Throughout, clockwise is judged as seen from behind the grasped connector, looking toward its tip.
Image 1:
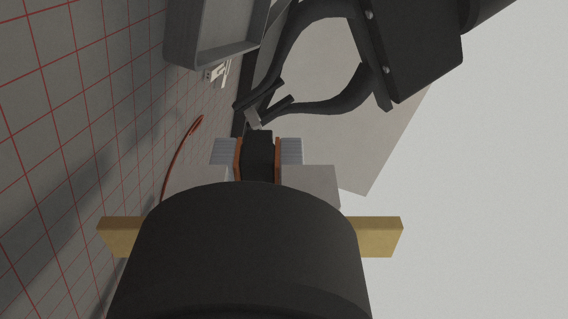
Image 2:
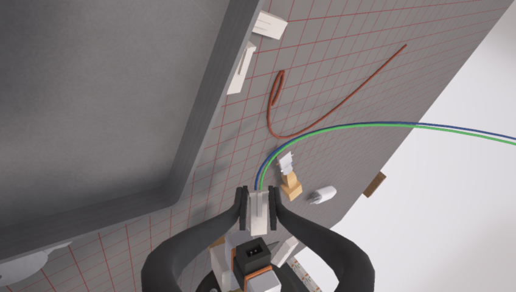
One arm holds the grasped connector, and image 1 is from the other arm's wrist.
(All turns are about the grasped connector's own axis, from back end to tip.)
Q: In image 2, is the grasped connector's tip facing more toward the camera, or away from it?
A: away

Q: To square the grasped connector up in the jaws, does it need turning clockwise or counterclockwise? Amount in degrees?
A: clockwise, 12°
